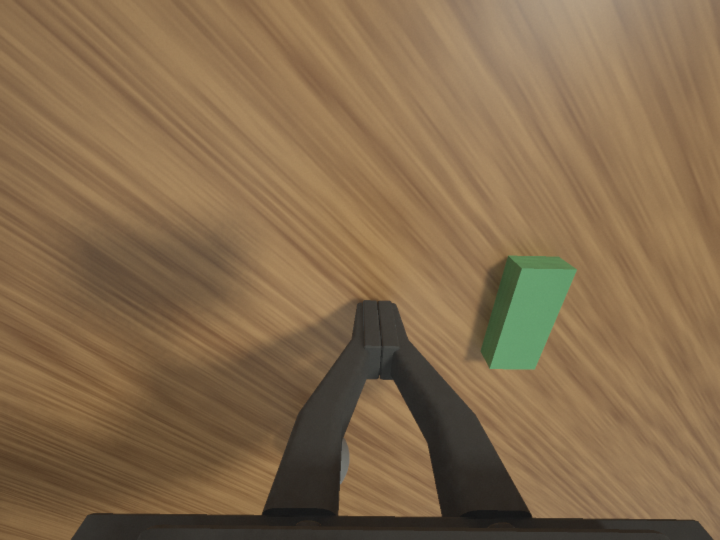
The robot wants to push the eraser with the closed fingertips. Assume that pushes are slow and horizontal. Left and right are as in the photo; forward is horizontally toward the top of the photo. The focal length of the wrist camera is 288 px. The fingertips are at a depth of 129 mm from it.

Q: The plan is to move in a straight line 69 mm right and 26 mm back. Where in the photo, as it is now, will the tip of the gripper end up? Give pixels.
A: [515, 357]

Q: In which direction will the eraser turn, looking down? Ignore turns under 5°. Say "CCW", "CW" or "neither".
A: CCW
